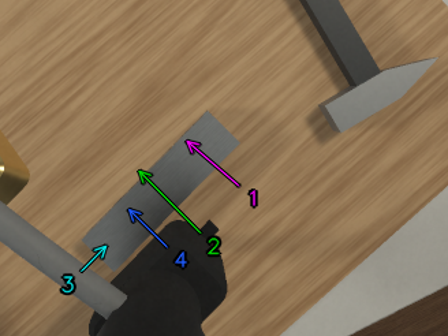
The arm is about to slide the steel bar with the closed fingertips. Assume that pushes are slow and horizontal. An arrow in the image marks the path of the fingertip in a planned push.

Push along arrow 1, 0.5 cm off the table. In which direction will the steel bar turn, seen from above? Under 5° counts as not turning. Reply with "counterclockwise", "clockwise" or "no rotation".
counterclockwise
